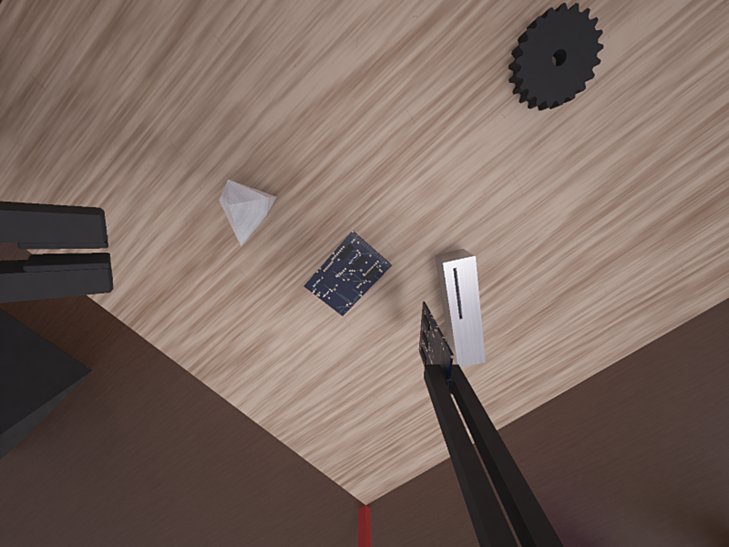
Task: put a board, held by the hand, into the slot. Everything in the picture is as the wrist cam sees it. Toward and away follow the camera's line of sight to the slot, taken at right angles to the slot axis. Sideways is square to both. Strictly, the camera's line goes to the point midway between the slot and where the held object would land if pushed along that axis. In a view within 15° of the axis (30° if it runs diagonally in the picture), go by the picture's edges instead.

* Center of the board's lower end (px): (421, 326)
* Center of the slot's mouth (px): (458, 294)
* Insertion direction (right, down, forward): [-0.01, -0.33, 0.94]
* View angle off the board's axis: 33.2°
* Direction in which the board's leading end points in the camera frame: [-0.01, -0.33, 0.94]
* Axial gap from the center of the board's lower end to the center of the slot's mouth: 10 mm
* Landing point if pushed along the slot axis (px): (418, 320)
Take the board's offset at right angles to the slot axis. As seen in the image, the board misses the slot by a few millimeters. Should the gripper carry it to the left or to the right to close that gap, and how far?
To the right, 38 mm
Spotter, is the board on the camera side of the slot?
No
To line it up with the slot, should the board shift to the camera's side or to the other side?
the camera's side
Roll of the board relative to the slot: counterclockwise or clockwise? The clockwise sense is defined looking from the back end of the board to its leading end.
Clockwise
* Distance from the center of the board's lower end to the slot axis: 38 mm
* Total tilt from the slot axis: 0.0°
